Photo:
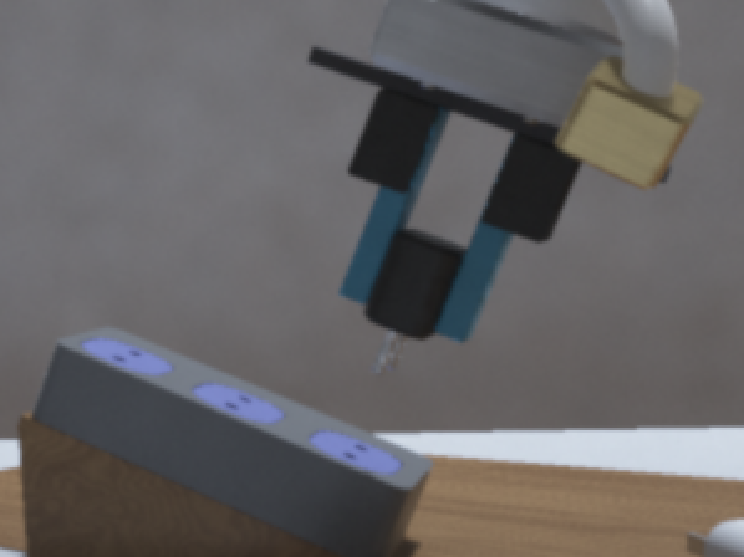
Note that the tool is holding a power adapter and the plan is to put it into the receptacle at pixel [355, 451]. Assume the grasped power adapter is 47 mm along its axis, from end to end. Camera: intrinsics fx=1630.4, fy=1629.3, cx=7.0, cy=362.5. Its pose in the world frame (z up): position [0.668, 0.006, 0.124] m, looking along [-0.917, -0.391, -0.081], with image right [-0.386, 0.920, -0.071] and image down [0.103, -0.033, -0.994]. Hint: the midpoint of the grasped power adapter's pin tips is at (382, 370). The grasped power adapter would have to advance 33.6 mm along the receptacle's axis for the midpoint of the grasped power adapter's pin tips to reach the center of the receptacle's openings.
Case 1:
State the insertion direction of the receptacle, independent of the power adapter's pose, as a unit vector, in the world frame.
[0.00, -0.41, -0.91]
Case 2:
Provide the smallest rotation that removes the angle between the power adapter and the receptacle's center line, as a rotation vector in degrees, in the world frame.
[0, 0, 0]
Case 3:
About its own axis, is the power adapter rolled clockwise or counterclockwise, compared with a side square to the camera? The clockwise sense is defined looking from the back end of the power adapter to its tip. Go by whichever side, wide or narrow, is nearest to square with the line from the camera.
clockwise
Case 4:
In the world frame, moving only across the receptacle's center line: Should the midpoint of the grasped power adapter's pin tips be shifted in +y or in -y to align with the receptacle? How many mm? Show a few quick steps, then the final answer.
Move right ≈ 1.8 mm, along [-0.12, 0.91, -0.41]
Move away from the camera ≈ 17.7 mm, along [-0.99, -0.11, 0.05]
y: 1.8 × 0.91 + 17.7 × -0.11 = -0.3 mm
So: -y, 0.3 mm
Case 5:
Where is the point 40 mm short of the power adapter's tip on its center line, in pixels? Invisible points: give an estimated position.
(426, 259)
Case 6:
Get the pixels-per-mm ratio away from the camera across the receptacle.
0.6
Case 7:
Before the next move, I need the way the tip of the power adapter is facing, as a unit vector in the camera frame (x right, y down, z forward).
[-0.31, 0.92, 0.23]
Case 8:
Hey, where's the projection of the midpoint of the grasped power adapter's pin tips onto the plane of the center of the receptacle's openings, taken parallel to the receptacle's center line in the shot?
(346, 460)
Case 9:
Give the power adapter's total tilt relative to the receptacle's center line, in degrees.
0 degrees
